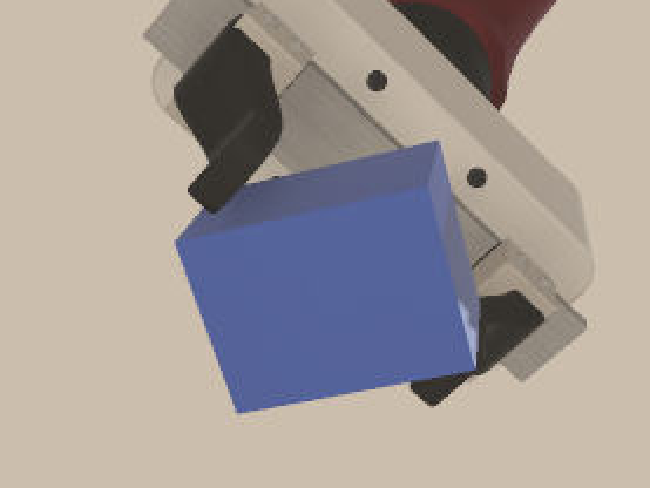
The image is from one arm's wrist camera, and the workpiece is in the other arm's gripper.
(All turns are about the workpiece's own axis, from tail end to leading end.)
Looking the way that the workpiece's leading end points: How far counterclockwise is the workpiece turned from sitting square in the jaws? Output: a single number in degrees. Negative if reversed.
32
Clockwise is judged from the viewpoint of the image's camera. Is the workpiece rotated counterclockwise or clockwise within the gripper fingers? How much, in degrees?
Clockwise, 32°
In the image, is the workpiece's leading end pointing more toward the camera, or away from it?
Toward
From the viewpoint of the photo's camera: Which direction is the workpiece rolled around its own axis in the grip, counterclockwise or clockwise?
Clockwise
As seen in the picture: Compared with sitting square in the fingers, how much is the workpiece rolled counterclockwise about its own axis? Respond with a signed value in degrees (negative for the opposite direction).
-32
